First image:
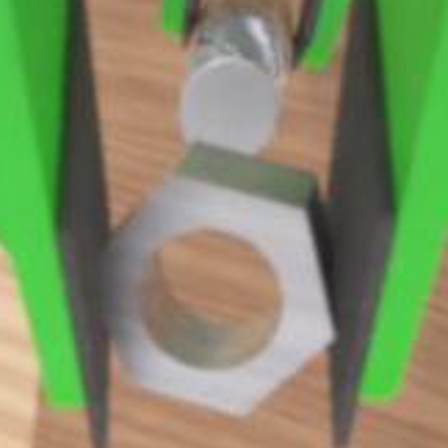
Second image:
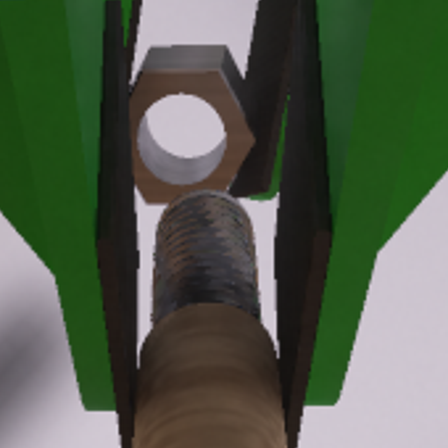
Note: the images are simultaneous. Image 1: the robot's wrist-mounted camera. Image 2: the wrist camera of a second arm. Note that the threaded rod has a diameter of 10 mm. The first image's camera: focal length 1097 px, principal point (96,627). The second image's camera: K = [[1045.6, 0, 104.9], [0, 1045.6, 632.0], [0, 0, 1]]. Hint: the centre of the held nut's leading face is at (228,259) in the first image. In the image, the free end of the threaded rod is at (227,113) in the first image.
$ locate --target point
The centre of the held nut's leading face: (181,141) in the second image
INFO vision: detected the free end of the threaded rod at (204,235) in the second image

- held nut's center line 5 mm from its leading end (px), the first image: (217,283)
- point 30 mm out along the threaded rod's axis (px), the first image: (205,221)
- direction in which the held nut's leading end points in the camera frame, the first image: [0.25, -0.62, 0.74]
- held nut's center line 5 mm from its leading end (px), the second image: (185,125)
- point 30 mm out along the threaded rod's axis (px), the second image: (201,116)
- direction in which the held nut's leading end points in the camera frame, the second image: [-0.16, 0.71, -0.68]
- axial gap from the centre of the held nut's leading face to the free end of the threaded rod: 29.6 mm
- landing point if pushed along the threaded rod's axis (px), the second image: (180,260)
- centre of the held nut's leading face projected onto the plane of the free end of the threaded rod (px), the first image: (244,146)
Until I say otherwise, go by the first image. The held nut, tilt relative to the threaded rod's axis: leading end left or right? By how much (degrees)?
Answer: right, 6°
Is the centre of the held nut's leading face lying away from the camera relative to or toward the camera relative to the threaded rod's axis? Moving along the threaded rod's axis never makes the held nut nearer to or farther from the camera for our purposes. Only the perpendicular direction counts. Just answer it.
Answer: away
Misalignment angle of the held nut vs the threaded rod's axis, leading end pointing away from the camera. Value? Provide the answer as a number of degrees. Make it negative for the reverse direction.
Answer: -1
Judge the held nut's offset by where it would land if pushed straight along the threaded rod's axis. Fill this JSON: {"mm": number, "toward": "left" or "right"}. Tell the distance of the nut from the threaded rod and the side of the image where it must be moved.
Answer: {"mm": 2.2, "toward": "left"}
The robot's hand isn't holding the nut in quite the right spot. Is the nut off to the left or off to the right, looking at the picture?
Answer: It's off to the right.
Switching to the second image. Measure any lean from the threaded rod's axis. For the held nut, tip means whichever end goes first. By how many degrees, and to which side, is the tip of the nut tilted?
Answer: 6° to the left
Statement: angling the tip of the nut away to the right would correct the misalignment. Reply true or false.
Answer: true
